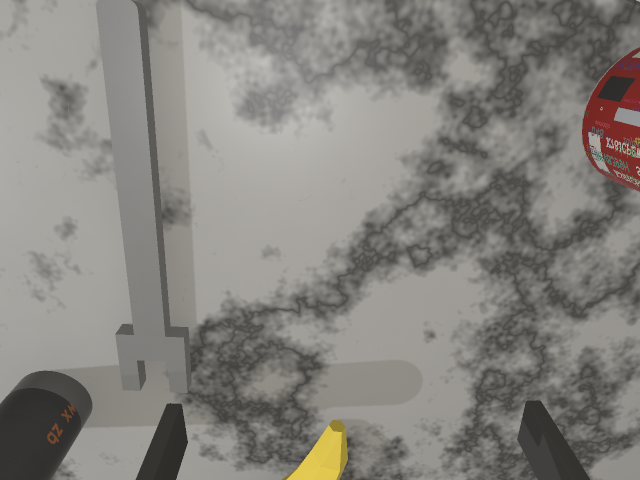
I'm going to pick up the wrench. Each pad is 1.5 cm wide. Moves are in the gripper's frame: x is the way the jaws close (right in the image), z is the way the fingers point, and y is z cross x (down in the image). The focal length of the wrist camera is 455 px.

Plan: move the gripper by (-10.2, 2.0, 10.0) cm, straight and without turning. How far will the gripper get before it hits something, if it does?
All the way

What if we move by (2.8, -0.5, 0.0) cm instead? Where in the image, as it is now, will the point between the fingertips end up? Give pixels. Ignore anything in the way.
(455, 404)

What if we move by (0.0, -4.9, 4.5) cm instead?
(347, 201)

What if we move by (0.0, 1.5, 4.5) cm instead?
(343, 361)

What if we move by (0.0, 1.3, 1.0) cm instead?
(350, 427)

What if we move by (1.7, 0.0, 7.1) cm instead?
(381, 292)
